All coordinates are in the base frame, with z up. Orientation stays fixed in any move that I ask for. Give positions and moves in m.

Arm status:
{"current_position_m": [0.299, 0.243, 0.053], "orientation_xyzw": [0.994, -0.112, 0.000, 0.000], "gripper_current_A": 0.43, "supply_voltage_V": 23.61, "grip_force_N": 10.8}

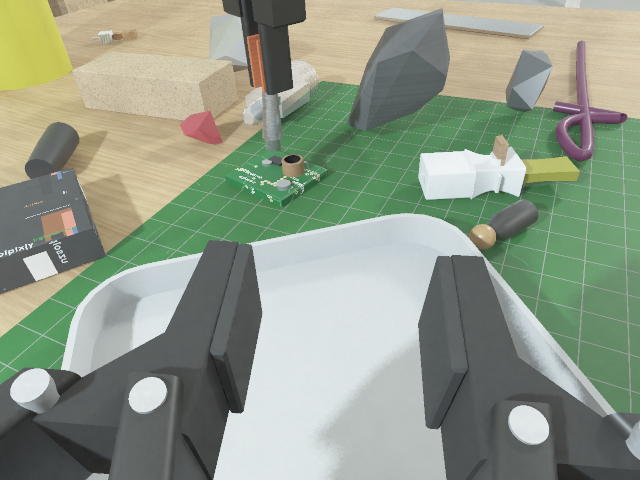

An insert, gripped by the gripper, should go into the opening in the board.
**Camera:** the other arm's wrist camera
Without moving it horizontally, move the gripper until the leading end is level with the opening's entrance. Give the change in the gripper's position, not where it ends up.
[0.000, 0.000, -0.009]
